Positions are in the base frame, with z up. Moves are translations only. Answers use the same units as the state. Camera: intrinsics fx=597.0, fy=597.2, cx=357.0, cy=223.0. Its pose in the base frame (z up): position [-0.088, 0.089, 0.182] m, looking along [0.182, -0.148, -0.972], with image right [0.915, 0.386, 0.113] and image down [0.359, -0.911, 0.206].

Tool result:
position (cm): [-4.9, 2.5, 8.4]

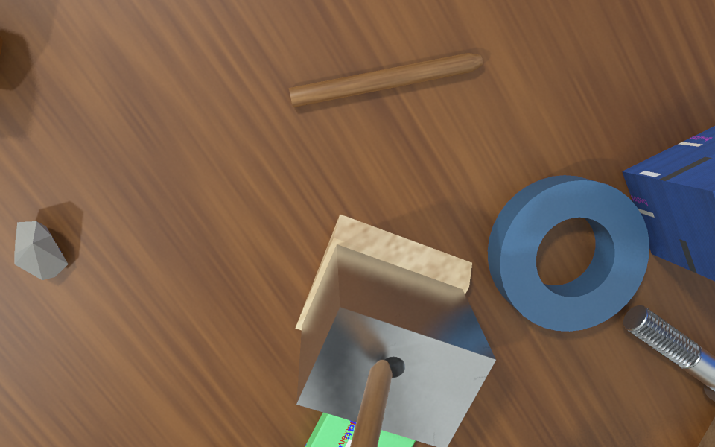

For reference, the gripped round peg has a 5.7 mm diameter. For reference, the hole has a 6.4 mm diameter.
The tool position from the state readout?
[-4.9, 2.5, 8.4]
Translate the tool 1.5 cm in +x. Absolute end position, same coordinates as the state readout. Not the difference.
[-3.4, 2.5, 8.4]
